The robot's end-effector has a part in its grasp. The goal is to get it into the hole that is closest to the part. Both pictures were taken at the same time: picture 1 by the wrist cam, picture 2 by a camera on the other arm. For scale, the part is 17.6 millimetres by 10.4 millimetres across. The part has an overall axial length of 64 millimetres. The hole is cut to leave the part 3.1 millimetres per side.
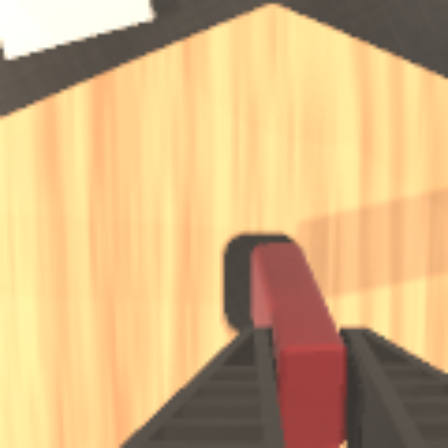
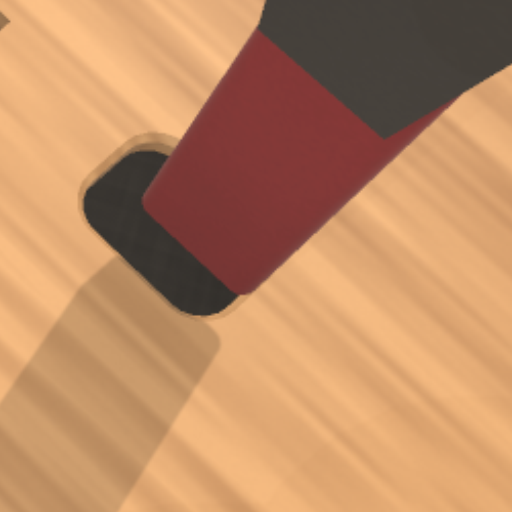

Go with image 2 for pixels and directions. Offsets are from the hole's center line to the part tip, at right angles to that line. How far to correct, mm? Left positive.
1 mm
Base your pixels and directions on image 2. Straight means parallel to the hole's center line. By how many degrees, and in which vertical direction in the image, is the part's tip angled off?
2° up
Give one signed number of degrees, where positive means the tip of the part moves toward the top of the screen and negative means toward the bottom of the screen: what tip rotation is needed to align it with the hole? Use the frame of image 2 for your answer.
-2
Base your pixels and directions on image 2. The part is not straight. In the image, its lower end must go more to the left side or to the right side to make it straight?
left
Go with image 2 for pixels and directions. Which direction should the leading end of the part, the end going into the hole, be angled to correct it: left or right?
left
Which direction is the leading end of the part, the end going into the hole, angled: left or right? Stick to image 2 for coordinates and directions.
right
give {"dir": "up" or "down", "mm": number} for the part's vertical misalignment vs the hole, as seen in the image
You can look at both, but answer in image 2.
{"dir": "down", "mm": 5}
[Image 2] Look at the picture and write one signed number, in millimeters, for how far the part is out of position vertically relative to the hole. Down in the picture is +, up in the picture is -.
+5 mm
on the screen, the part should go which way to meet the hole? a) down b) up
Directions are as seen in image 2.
b
